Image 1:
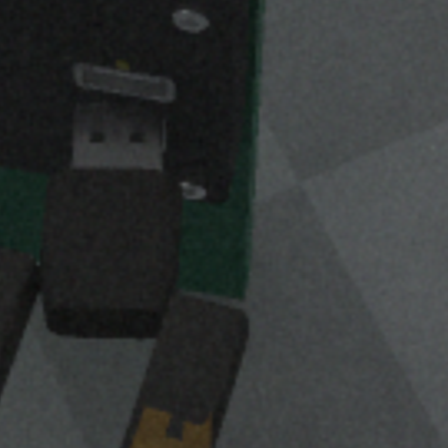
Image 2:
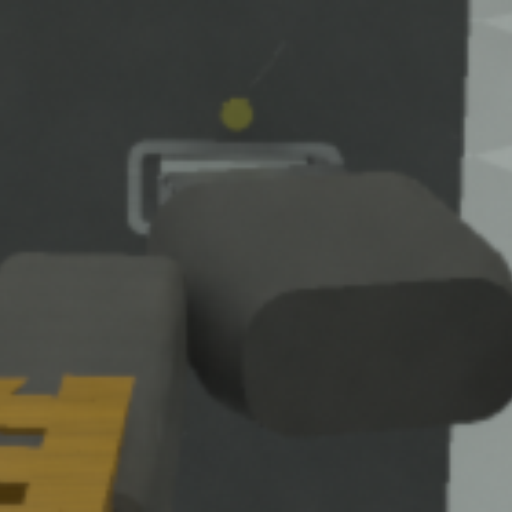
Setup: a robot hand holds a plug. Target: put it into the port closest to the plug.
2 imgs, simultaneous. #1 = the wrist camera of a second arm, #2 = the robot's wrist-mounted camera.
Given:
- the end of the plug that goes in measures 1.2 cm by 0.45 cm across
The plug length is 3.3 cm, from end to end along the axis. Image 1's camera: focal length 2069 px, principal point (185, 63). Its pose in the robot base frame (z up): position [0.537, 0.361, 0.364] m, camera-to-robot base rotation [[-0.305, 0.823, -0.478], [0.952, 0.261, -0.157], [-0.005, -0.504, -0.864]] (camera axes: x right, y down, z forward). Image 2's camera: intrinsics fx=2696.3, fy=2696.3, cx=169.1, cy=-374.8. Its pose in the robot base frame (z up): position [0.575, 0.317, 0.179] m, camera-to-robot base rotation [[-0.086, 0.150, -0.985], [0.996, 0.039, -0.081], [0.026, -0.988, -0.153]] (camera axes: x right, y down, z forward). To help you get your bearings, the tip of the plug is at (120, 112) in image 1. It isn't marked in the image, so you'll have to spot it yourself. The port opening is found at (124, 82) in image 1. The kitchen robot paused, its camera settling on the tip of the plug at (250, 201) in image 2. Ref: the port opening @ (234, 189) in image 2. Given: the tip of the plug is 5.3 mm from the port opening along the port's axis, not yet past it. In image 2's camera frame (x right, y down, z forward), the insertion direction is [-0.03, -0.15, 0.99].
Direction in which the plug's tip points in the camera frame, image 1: [0.04, -0.80, 0.60]

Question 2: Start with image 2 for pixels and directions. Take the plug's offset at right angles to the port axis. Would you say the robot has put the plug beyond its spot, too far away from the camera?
No

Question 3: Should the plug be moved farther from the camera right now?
Yes
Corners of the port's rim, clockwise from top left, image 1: (79, 66), (167, 81), (168, 98), (81, 83)

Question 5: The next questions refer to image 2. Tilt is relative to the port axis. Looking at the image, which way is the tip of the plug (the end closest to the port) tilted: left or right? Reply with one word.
left

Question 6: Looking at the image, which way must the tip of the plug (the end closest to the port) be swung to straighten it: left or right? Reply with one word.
right
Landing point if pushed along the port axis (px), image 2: (245, 172)
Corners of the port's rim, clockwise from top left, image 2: (141, 152), (328, 155), (326, 225), (140, 222)

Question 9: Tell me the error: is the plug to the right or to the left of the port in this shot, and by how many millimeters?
To the right, 0.9 millimeters

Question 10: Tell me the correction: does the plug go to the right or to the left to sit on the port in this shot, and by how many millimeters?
To the left, 0.9 millimeters
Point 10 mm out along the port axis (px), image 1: (108, 145)
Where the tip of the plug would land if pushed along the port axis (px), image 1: (129, 79)

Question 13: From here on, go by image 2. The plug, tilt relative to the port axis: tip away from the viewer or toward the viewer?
Away

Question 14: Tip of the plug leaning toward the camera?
No
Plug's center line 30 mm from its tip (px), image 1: (106, 303)
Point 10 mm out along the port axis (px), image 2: (242, 246)
